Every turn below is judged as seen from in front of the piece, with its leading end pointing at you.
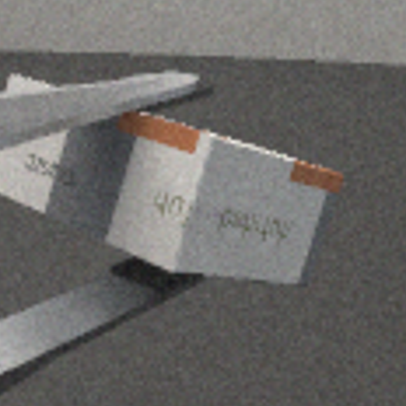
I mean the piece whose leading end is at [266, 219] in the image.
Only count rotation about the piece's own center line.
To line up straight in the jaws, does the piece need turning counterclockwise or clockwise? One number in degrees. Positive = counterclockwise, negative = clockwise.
24
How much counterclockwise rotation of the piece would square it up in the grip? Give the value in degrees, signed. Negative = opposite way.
24
